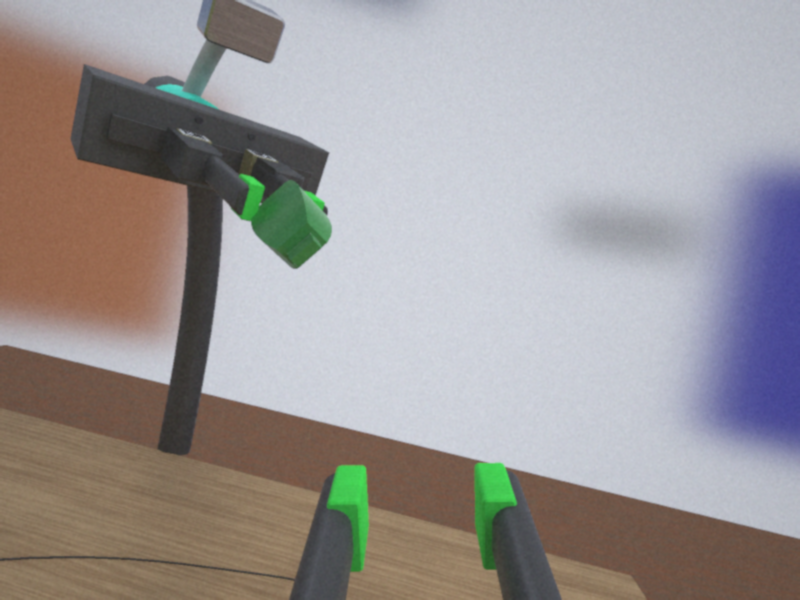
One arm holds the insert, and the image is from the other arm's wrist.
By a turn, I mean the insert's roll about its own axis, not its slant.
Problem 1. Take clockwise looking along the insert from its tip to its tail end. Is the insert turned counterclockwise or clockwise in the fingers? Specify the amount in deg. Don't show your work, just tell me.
29° clockwise
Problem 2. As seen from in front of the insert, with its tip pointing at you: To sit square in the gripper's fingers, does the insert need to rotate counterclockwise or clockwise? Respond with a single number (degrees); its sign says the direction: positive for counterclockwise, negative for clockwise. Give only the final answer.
+29
